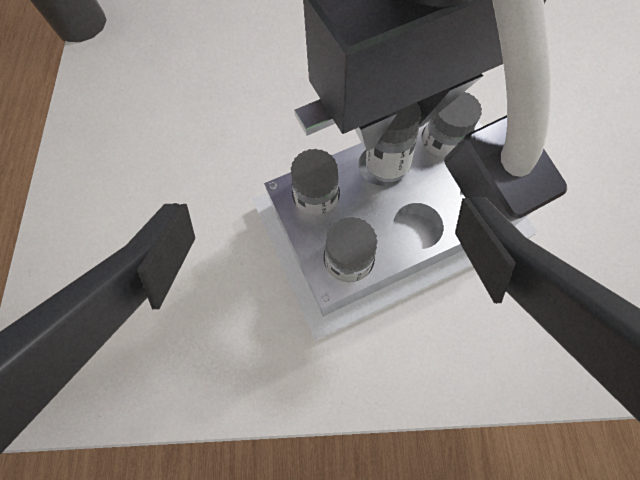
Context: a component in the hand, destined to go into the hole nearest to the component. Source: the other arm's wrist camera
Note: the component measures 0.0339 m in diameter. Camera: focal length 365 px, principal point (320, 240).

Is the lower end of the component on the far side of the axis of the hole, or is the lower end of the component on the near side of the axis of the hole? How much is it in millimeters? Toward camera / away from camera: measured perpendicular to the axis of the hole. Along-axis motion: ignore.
Near side, 1 mm
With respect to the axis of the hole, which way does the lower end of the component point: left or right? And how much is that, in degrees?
Right, 5°
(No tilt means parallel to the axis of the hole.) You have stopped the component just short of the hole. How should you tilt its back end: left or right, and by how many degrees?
Right, 5°
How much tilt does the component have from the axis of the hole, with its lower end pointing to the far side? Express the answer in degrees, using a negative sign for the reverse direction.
-6
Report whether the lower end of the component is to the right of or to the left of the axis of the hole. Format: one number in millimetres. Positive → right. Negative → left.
5
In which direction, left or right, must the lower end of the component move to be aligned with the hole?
Left
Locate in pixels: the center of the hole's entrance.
(381, 164)
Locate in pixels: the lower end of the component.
(387, 165)
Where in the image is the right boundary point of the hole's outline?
(405, 170)
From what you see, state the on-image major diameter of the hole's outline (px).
47 px
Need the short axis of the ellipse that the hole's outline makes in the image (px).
41 px
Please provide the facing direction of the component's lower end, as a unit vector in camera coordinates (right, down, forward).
[0.08, 0.45, 0.89]
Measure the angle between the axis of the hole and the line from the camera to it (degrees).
32°
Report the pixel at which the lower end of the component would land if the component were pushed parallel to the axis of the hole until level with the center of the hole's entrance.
(387, 167)
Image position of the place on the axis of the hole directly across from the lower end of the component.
(382, 163)
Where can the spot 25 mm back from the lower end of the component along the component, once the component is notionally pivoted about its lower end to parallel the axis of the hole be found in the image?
(393, 147)
